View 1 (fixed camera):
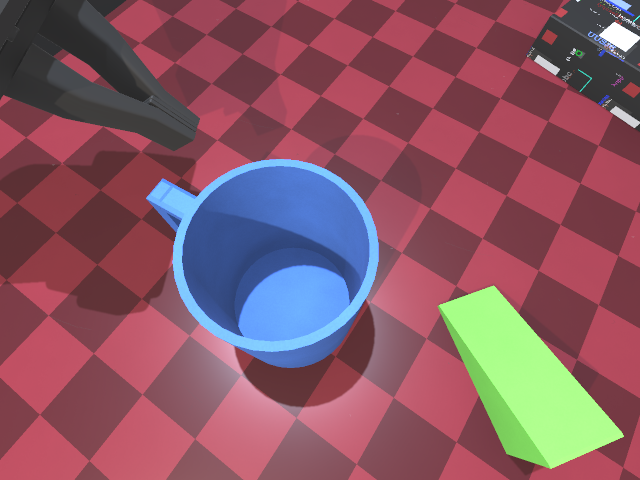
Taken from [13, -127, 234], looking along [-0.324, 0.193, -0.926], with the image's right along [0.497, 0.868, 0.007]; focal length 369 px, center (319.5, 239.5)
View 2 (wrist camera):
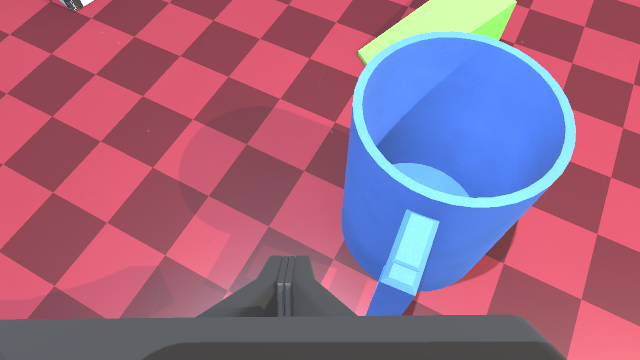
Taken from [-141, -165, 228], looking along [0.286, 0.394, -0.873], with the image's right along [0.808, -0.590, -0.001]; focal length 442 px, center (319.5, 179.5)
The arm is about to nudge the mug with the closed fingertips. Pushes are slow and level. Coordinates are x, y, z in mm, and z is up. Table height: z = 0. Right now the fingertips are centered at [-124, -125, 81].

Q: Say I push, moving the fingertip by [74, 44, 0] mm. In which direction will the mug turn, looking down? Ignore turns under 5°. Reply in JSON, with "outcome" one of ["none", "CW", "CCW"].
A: {"outcome": "CW"}

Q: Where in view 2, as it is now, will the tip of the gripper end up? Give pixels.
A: [375, 98]

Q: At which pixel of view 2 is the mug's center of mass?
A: [424, 195]
